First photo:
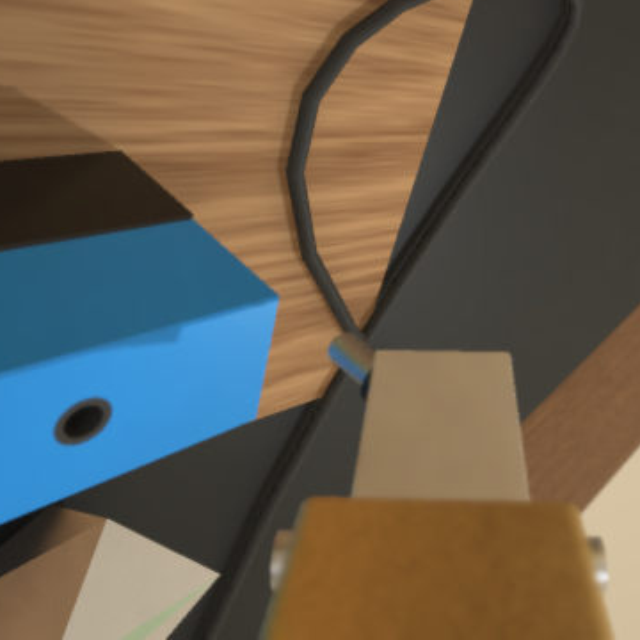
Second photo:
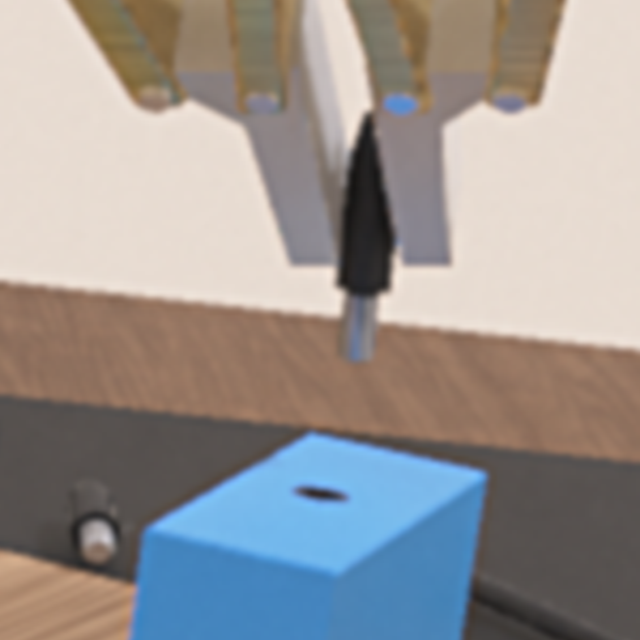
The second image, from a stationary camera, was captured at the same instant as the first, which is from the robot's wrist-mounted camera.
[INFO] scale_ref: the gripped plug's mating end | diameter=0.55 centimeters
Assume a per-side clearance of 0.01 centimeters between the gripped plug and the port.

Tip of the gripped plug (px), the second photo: [354, 361]
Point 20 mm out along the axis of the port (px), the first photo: [150, 514]
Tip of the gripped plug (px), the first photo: [337, 343]
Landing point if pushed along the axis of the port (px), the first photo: [298, 309]
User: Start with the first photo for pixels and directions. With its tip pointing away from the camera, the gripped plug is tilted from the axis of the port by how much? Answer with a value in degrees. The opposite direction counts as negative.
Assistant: 2
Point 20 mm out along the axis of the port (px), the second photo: [341, 357]
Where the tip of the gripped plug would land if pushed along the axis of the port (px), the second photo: [343, 432]
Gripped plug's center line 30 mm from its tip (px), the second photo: [376, 162]
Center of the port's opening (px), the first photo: [83, 421]
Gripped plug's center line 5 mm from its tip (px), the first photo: [356, 359]
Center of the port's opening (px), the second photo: [320, 494]
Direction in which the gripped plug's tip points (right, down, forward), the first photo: [-0.71, -0.43, 0.57]
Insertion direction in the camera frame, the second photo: [-0.12, 0.96, 0.25]
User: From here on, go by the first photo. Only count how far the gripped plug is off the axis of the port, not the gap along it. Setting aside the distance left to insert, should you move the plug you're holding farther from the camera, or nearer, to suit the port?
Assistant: Nearer
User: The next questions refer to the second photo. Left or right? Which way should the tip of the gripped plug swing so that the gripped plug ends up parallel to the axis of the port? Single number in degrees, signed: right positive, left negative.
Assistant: -2
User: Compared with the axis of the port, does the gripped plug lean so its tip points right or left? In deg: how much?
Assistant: Right, 2°
